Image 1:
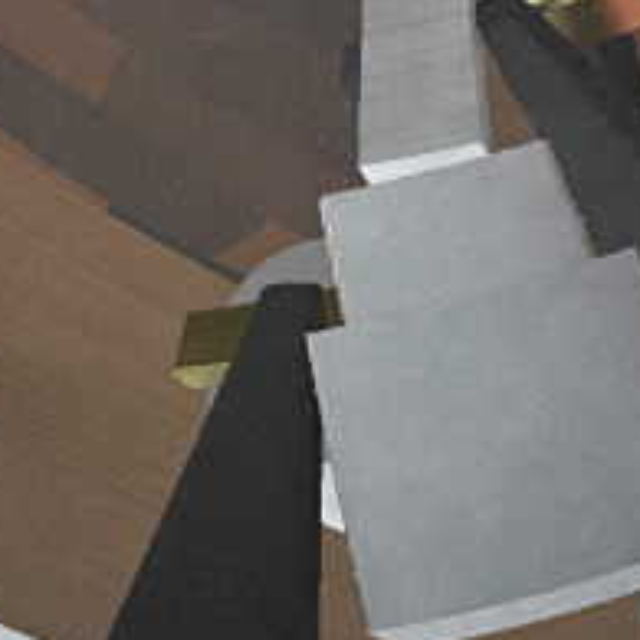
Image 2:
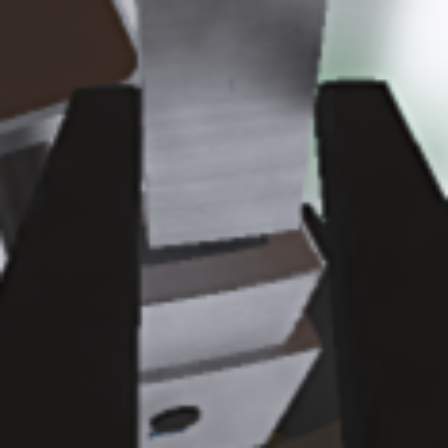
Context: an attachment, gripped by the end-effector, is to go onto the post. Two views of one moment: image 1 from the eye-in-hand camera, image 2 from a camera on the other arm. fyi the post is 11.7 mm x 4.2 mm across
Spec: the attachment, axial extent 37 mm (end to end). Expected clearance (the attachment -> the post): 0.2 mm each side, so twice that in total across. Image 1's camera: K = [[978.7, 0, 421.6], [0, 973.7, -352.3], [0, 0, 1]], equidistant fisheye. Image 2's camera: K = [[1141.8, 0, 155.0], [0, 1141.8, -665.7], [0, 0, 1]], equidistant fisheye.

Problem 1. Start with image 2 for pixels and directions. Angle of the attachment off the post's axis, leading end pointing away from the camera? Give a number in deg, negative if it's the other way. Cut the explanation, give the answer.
5.4

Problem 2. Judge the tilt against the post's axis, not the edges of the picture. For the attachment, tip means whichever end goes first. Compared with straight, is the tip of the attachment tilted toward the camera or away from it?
The tip is tilted 5.4° away from the camera.

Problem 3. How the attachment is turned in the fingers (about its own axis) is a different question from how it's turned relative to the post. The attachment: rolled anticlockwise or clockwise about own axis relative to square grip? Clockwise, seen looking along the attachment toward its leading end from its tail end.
anticlockwise

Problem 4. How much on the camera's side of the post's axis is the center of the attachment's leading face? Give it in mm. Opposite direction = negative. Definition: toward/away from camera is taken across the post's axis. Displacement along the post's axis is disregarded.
-1.3

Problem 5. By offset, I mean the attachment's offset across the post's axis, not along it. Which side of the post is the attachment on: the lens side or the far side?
the far side

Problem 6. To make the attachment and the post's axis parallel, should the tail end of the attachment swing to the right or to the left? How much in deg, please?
9.8 degrees right

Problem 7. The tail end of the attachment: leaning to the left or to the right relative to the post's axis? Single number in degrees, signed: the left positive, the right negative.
9.8

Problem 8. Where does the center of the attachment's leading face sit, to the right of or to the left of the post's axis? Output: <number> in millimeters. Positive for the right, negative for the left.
-2.1

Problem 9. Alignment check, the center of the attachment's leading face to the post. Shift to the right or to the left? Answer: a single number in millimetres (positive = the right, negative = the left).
2.1

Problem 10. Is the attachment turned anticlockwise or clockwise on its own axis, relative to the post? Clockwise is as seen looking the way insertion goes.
clockwise

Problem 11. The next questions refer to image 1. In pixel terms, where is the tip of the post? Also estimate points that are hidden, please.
x=426, y=167

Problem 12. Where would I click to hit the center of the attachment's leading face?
x=442, y=203

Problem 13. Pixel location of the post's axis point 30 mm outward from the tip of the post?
x=437, y=469

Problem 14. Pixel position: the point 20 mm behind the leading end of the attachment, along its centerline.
x=504, y=402

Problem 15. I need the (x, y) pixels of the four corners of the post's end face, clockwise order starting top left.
x=358, y=167, x=481, y=142, x=493, y=166, x=374, y=189

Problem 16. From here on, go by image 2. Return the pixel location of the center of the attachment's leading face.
x=194, y=237

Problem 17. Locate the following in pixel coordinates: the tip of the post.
x=220, y=218

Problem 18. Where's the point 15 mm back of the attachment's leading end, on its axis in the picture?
x=164, y=318

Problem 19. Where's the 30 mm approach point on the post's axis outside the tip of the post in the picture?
x=213, y=356

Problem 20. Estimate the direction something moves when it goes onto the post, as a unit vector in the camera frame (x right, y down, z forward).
[-0.02, -0.97, -0.26]

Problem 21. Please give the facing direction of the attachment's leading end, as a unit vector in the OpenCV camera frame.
[0.16, -0.97, -0.18]

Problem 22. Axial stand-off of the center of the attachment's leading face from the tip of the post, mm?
5.5 mm

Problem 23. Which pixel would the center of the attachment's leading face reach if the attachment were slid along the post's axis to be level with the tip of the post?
x=194, y=205

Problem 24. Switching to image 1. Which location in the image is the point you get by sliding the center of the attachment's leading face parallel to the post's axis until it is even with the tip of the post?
x=439, y=154
